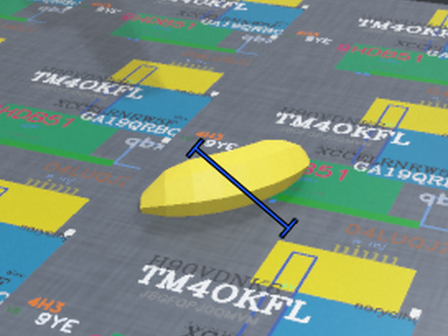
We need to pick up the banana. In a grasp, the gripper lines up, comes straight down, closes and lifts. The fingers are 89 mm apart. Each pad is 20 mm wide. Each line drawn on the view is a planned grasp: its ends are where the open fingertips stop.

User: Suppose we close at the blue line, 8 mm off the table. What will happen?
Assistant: It's held firmly, and lifts cleanly.
